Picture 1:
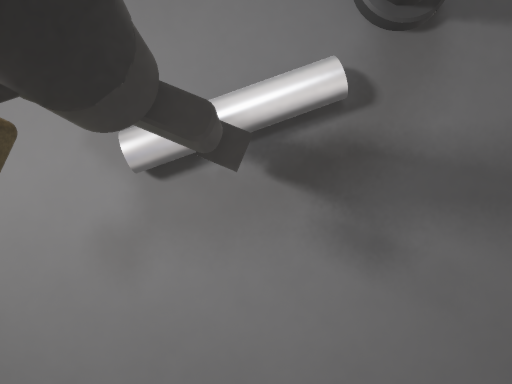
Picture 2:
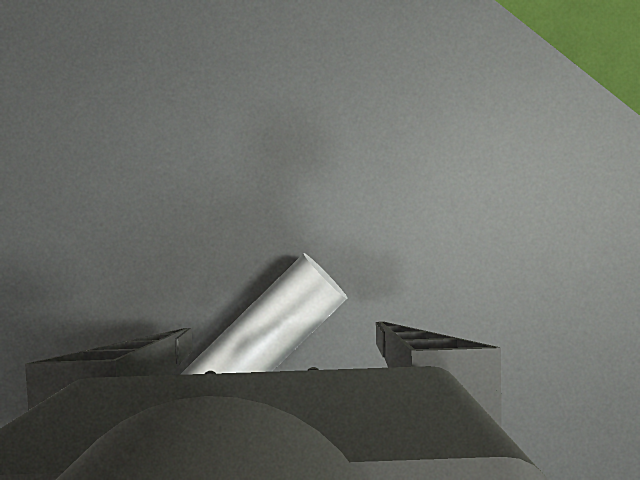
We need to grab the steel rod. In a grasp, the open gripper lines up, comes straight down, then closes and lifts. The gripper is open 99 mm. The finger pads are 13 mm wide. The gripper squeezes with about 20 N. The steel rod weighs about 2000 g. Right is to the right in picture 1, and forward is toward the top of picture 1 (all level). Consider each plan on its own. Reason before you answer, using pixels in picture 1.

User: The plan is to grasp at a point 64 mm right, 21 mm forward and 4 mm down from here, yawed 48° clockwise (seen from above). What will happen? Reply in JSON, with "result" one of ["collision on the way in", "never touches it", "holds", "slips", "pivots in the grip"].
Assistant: Open fingertips: [213, 49] and [252, 158]
Their height above the table: 48 mm
Way in: clear.
Between the pads: nothing. They close 8 mm short of it.
Answer: {"result": "never touches it"}

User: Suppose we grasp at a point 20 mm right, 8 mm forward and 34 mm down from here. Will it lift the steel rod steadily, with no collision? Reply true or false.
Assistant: Open fingertips: [137, 107] and [237, 148]
Their height above the table: 19 mm
Way in: clear.
The fingers overlap it by 21 mm from their tips.
They meet a corner or a slope.
That's too steep for friction to hold.
Answer: false
